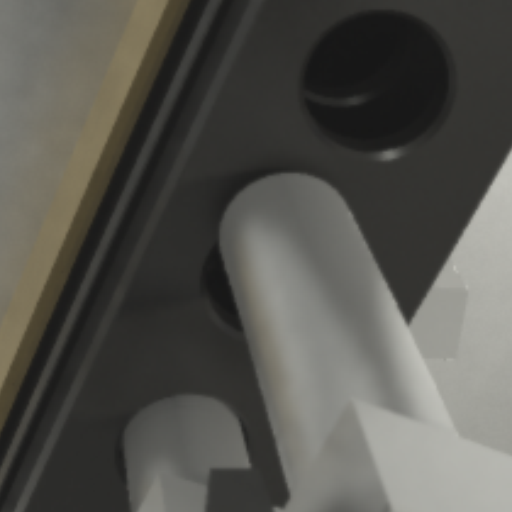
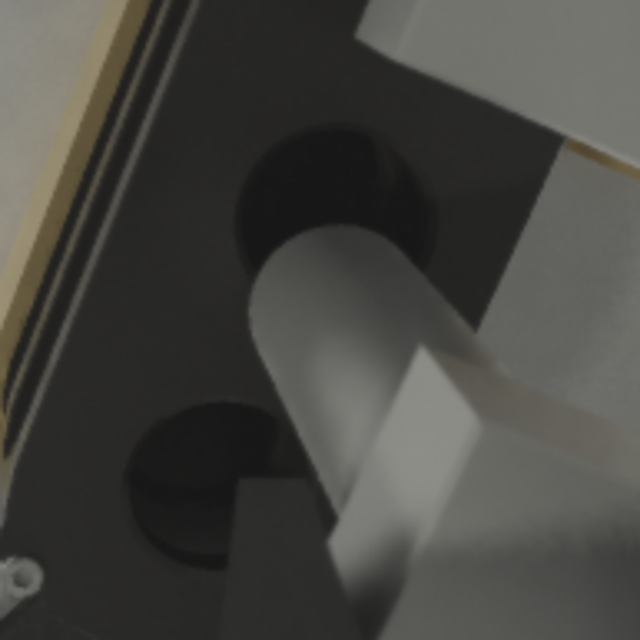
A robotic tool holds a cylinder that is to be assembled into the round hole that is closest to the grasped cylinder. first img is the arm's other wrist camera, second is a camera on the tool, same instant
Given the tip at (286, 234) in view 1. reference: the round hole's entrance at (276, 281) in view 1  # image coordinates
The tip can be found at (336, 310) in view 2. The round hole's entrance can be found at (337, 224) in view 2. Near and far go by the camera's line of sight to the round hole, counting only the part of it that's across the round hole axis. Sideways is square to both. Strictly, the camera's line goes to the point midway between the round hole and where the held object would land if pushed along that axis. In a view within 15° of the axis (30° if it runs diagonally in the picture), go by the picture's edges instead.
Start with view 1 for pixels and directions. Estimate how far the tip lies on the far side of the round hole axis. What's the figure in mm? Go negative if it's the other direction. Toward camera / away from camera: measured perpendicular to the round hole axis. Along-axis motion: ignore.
-8.5

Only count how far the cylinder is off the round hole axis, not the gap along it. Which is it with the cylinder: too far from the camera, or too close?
Too close to the camera, 8.5 mm.
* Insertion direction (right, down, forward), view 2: [0.00, -0.44, 0.90]
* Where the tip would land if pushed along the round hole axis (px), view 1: (282, 226)
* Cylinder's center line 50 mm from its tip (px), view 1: (361, 431)
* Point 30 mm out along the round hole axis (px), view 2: (396, 294)
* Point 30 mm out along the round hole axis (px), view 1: (313, 389)
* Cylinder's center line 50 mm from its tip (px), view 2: (443, 470)
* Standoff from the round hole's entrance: 2.8 mm
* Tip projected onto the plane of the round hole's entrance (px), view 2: (332, 304)
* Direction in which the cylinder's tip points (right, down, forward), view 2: [0.00, -0.44, 0.90]
